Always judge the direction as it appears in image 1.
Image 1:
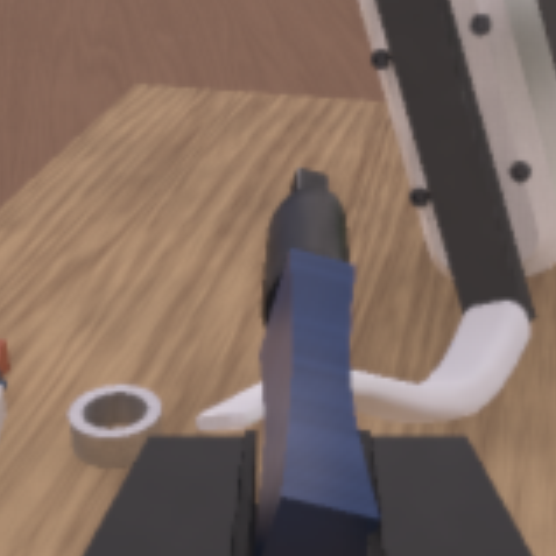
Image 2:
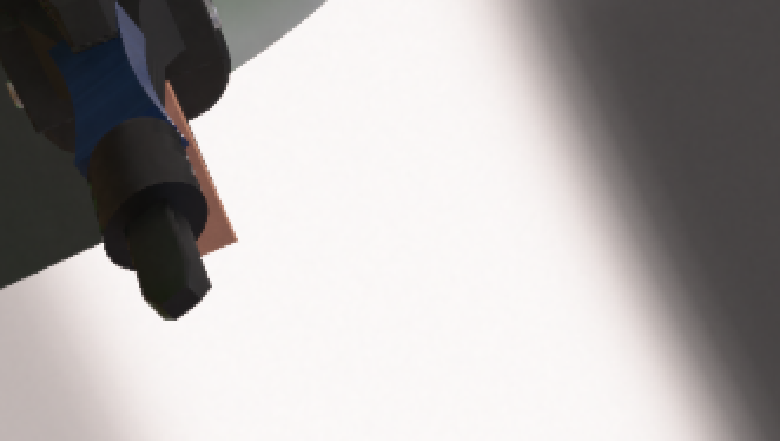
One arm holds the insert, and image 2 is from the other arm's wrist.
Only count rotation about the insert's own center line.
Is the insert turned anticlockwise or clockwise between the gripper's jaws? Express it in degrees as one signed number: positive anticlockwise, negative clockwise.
-16
